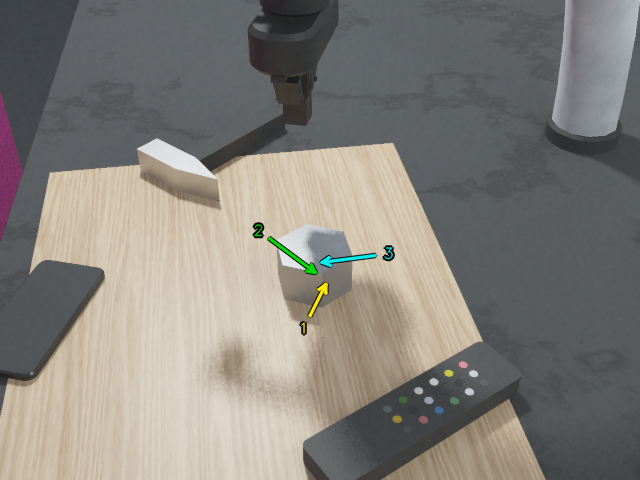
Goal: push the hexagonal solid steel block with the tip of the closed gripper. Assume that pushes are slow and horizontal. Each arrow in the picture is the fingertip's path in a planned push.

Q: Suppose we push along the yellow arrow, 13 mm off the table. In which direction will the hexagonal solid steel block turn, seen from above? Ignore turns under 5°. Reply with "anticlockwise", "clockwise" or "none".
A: anticlockwise
